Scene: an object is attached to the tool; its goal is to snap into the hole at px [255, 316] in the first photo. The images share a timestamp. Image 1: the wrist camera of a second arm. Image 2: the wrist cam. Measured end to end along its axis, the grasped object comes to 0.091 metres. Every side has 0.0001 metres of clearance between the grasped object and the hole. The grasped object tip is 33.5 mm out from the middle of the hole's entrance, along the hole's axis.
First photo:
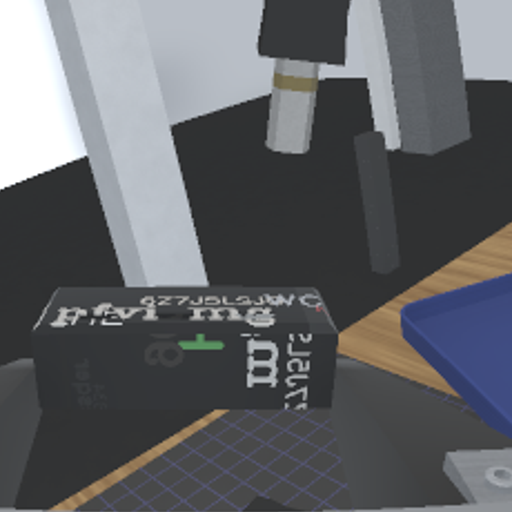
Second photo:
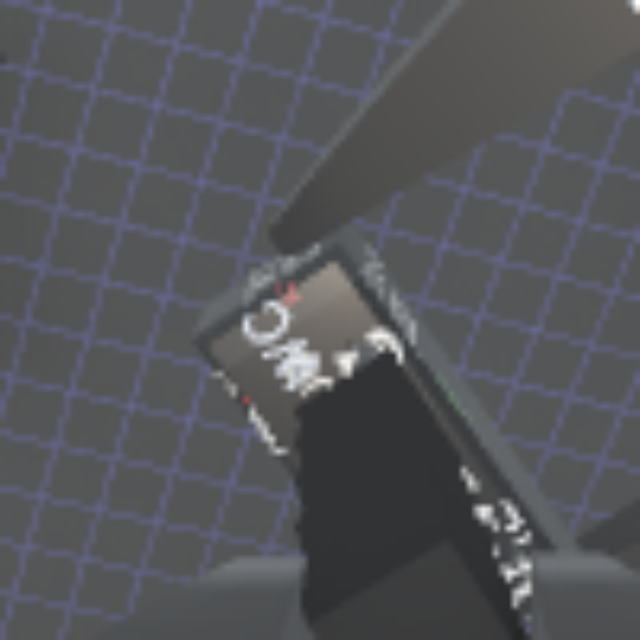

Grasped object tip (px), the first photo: (287, 150)
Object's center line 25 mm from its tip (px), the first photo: (303, 12)
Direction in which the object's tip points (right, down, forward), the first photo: [-0.07, 0.83, 0.55]
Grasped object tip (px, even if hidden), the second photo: (370, 401)
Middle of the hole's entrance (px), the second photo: (375, 362)
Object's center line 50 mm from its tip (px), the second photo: (394, 509)
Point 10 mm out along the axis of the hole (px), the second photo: (372, 386)
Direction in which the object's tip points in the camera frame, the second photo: [-0.05, -0.21, 0.98]
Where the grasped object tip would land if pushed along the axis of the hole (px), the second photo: (380, 319)
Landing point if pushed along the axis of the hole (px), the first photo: (280, 323)
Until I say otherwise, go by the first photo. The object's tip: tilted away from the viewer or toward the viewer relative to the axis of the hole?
Away
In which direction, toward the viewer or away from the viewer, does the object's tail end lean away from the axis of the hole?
Toward
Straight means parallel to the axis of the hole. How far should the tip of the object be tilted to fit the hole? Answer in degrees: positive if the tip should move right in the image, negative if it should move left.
+5°
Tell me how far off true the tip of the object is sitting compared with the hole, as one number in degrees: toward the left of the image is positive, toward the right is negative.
5°
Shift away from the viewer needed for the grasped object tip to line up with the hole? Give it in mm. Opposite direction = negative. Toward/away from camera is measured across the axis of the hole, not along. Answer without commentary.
3.4
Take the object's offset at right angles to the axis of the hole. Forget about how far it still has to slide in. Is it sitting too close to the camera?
Yes
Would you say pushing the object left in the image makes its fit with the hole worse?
No
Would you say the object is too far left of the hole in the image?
No
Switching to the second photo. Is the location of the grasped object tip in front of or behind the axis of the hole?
In front
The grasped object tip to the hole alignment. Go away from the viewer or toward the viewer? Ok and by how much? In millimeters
Away, 6.0 mm
